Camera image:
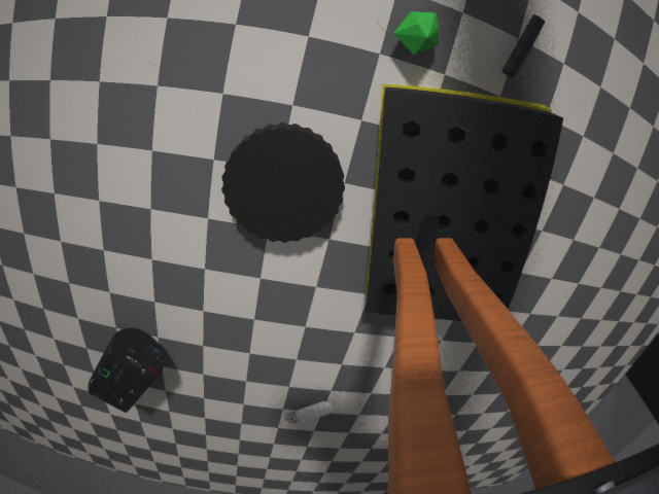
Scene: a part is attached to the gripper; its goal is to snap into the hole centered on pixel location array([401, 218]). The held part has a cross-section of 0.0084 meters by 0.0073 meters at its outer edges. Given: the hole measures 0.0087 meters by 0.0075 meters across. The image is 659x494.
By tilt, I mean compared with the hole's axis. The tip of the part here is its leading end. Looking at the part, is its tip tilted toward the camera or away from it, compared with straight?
away
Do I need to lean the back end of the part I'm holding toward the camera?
No.
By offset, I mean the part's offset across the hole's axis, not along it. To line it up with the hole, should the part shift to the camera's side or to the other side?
the camera's side
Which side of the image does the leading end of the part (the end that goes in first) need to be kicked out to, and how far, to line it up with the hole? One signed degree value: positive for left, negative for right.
9°
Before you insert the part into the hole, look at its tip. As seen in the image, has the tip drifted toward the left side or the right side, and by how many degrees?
The right side, 9 degrees
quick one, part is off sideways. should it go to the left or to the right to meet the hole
to the left
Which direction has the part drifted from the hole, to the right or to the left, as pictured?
It has drifted to the right.
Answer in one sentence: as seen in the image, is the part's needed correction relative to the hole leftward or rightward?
Its needed correction is leftward.
